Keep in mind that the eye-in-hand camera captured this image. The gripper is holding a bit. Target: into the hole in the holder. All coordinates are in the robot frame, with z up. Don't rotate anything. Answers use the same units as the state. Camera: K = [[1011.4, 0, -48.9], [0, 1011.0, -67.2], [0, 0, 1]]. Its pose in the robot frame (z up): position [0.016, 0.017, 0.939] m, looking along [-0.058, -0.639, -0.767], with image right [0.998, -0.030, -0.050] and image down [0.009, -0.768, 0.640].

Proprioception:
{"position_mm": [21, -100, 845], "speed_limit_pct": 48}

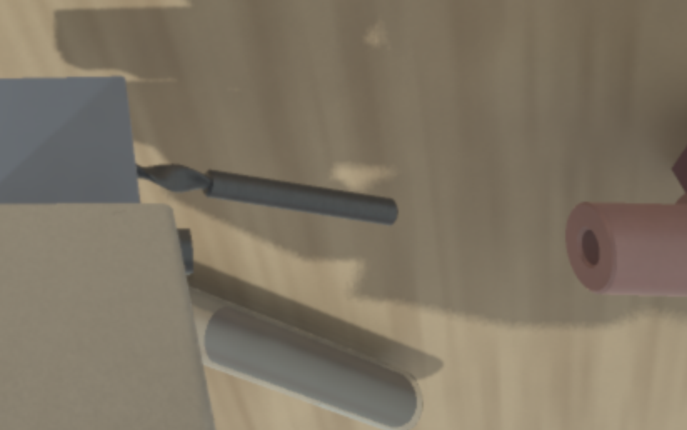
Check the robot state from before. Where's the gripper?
[21, -100, 845]
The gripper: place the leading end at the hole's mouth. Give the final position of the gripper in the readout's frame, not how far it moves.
[51, -107, 846]
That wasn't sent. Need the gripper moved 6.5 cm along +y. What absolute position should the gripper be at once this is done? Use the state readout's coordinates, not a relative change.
[21, -35, 845]
